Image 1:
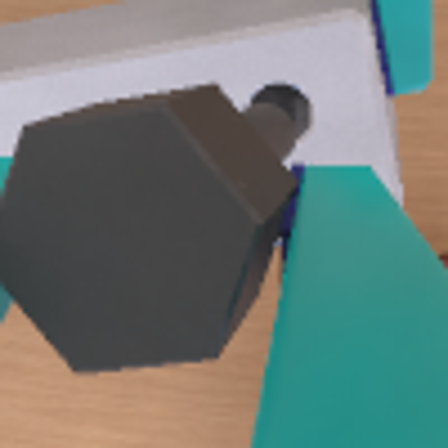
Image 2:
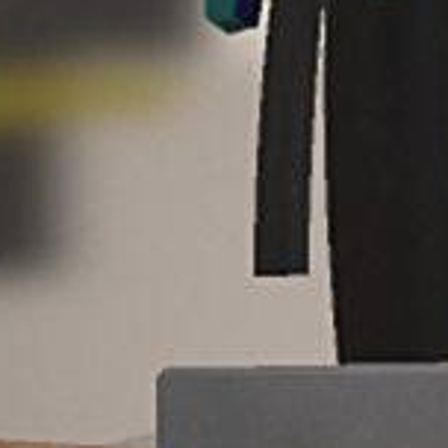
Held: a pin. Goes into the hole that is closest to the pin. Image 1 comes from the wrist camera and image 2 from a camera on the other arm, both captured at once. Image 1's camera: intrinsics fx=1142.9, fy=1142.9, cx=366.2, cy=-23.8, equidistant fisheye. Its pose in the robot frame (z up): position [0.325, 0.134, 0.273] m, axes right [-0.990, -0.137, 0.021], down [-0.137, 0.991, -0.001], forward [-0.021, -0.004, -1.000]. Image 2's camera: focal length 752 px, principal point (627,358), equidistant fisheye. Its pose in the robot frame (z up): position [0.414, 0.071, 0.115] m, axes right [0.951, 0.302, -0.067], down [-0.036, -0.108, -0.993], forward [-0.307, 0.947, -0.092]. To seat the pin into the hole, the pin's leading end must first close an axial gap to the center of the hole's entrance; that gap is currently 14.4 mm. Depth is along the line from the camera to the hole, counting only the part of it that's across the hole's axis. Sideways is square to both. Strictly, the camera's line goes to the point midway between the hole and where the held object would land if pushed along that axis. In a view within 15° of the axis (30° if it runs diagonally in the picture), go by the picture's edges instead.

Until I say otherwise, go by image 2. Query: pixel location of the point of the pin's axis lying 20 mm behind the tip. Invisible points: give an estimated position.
(285,144)

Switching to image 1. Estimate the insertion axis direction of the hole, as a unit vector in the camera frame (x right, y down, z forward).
[0.00, -0.18, 0.98]

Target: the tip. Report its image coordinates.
(264,135)

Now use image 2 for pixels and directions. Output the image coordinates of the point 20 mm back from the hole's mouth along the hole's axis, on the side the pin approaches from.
(284,242)

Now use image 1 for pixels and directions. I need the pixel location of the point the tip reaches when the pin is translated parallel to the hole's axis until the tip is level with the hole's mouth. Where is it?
(272,104)

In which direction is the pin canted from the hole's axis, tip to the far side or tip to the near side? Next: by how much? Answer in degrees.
10 degrees to the far side

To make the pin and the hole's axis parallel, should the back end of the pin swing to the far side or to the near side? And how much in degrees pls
10 degrees to the far side

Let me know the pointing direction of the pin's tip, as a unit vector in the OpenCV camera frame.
[0.08, 0.02, 1.00]

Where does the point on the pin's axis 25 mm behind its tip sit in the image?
(228,162)

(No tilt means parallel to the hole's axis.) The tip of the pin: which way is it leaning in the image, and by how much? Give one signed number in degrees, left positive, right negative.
-7°

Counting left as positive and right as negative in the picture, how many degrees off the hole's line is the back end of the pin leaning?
7°

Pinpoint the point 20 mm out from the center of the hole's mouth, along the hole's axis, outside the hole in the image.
(268,160)

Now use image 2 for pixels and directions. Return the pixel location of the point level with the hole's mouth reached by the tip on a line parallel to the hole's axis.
(278,371)

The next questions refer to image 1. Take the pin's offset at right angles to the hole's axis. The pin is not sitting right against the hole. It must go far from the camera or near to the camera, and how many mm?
Far from the camera, by 1.2 mm.

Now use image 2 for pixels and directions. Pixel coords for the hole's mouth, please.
(279,372)

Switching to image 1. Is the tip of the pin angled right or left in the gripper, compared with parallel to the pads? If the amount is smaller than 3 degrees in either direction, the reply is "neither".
Right

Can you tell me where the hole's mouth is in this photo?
(279,115)

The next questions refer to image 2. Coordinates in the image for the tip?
(281,276)

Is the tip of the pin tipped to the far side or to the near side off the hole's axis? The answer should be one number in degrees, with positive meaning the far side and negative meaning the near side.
+11

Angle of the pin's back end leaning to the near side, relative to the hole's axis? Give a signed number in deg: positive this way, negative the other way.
+11

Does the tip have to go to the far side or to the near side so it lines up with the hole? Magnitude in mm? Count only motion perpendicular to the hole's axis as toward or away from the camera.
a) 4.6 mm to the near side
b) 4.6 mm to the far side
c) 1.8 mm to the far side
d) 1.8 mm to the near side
c

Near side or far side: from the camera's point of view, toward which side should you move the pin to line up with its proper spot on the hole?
Far side
